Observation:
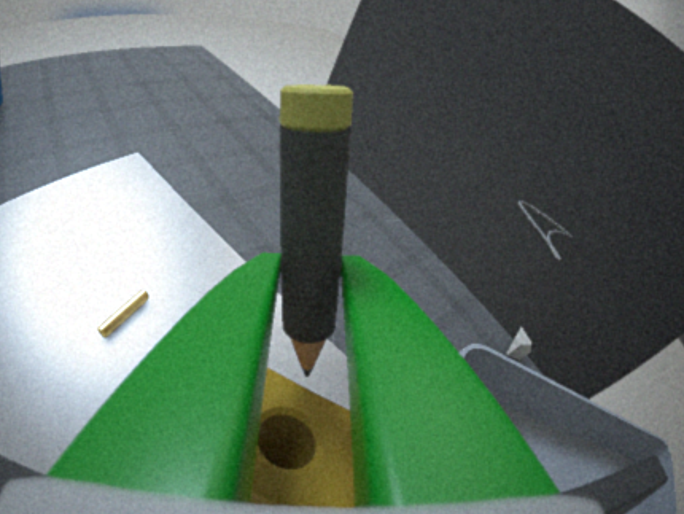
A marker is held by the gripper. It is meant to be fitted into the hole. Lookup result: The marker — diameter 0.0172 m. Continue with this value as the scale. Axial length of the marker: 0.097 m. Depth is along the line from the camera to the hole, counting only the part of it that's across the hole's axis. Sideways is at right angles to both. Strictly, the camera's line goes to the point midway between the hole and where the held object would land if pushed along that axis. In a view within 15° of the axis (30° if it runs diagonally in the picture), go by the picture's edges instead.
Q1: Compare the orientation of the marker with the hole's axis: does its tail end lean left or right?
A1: Left
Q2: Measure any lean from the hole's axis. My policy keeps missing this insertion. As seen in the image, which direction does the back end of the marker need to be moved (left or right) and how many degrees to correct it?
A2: Right, 20 degrees
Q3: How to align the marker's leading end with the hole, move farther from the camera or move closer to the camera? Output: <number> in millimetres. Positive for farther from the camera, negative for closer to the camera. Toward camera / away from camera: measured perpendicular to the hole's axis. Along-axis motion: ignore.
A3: -25.9
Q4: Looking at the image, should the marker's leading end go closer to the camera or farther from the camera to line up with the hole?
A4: Closer
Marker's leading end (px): (307, 375)
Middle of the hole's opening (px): (289, 438)
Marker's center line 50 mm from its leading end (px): (310, 259)
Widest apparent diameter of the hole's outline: 63 px
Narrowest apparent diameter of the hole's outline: 52 px
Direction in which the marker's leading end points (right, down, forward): [-0.02, 0.87, 0.49]
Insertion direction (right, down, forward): [-0.39, 0.77, 0.50]
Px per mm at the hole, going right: 3.1
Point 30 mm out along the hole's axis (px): (329, 392)
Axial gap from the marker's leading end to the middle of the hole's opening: 1.8 mm
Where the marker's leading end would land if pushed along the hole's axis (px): (305, 378)
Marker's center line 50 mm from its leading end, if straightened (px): (374, 276)
